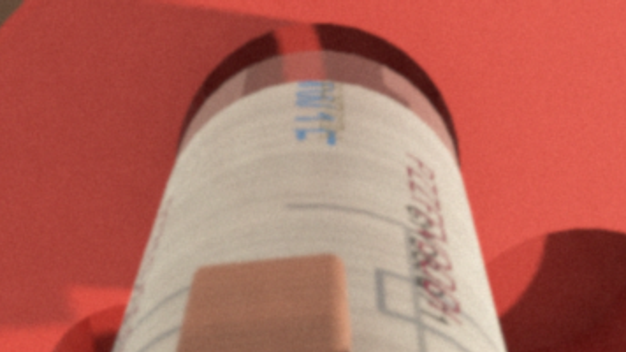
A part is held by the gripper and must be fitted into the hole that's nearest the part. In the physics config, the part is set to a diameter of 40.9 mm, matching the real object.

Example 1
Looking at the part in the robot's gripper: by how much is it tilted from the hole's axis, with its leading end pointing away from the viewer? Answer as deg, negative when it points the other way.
-4.5
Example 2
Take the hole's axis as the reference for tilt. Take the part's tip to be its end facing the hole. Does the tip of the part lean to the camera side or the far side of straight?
It leans to the camera side, by 4.5°.
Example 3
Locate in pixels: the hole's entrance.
[316, 180]
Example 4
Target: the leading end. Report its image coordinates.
[315, 196]
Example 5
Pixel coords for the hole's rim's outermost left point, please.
[175, 174]
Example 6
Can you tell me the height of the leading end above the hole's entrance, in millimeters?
7
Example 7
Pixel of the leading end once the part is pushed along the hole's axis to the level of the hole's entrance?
[316, 179]
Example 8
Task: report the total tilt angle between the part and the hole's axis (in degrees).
4.6
